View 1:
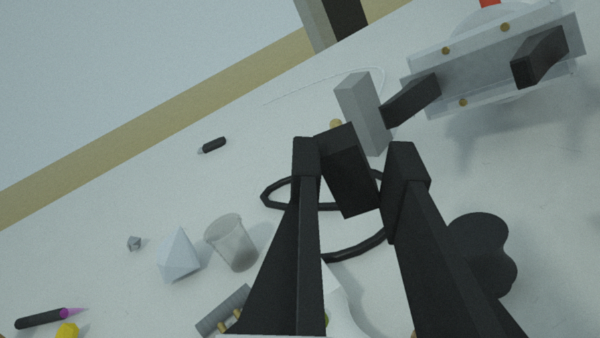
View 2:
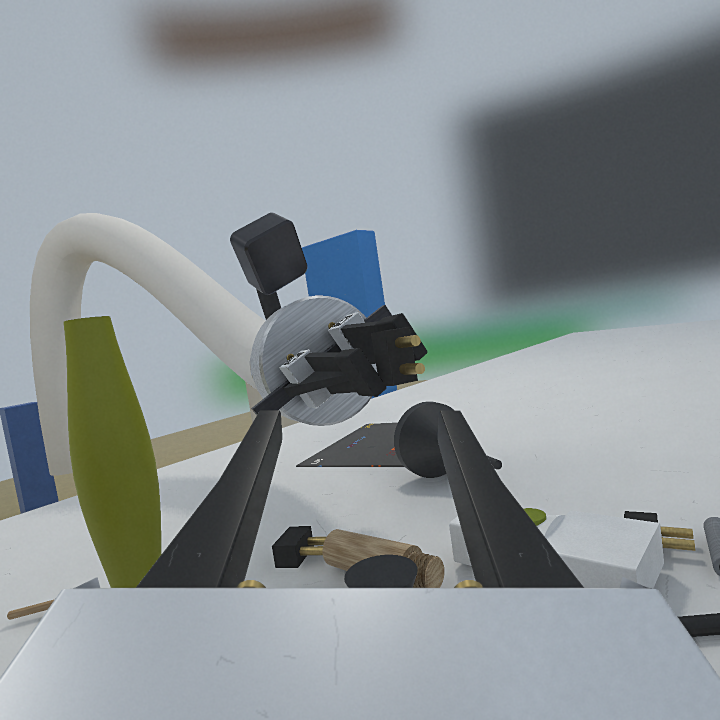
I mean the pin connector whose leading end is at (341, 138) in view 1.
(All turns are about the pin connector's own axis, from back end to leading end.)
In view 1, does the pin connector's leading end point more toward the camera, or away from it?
Away
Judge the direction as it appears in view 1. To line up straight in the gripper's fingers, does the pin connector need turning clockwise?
Yes
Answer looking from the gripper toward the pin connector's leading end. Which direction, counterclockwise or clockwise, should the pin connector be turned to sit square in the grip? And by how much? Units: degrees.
Clockwise, 27 degrees
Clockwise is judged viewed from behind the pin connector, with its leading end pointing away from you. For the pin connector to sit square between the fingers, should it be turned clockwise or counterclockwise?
Clockwise
